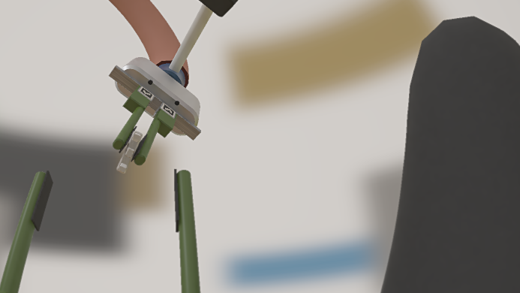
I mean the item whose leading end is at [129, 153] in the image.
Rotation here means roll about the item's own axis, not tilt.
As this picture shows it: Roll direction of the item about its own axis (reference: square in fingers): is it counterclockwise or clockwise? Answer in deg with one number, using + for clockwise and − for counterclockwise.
-12
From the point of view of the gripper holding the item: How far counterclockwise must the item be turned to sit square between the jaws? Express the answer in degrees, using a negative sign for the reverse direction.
12
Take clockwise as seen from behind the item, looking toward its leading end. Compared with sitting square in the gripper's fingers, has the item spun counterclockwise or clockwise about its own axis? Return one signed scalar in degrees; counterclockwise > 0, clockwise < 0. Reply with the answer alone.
-12
